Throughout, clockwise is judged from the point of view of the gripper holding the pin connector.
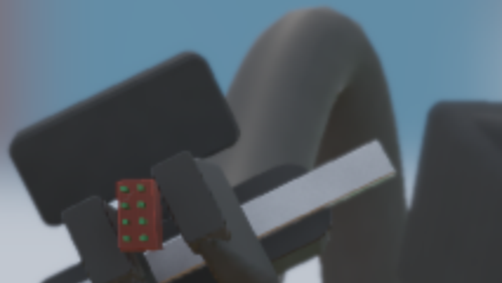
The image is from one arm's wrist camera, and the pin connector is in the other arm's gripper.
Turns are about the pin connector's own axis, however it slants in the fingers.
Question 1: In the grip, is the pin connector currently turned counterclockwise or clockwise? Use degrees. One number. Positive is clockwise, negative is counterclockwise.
-23.4
